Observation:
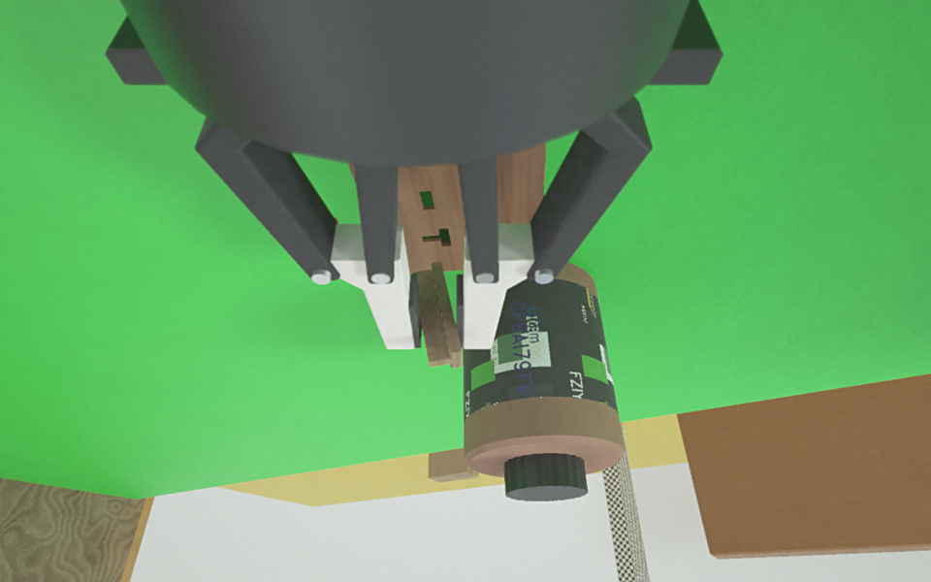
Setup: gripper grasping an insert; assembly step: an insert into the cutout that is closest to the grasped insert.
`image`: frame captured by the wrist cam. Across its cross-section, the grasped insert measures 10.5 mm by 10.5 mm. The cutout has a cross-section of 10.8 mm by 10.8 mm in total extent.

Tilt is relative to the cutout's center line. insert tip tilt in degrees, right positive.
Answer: -11

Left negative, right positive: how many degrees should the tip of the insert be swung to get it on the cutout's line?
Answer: 11°

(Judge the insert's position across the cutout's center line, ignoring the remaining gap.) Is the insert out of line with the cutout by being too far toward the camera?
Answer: Yes

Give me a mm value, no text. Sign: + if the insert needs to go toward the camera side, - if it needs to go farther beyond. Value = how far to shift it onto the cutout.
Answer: -3.5

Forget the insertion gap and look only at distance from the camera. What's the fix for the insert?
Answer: Move it away from the camera.

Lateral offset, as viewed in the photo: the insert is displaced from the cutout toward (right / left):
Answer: Left

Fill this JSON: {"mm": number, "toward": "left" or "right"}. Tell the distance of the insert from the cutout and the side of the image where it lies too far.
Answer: {"mm": 2.9, "toward": "left"}

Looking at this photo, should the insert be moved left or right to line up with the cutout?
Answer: It should be moved right.

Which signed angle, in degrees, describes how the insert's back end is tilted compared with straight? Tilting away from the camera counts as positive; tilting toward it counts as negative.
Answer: -3°

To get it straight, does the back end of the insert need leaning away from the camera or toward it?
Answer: Away from the camera

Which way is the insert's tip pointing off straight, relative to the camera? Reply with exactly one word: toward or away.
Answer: away

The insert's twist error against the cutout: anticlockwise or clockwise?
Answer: The twist error is clockwise.
